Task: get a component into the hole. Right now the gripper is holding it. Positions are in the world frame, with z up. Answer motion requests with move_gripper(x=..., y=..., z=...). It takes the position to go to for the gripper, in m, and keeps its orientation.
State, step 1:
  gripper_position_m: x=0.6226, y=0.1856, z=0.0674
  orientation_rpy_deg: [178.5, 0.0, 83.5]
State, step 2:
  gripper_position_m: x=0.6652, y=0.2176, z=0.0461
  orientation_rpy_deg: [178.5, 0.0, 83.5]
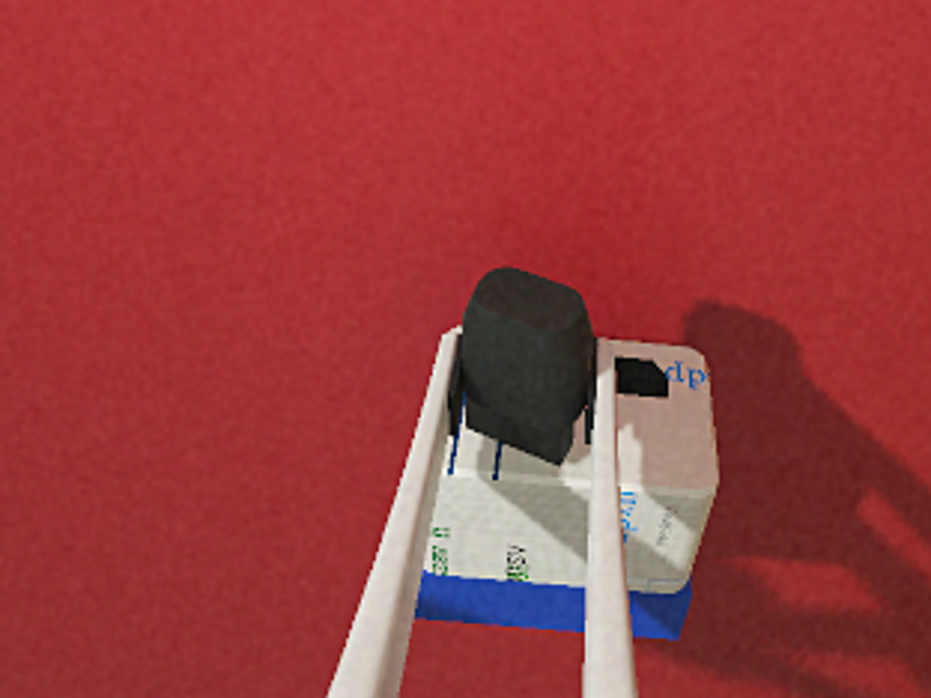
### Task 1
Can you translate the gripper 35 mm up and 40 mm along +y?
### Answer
move_gripper(x=0.6652, y=0.2576, z=0.0811)

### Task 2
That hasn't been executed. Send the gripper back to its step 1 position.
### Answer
move_gripper(x=0.6226, y=0.1856, z=0.0674)
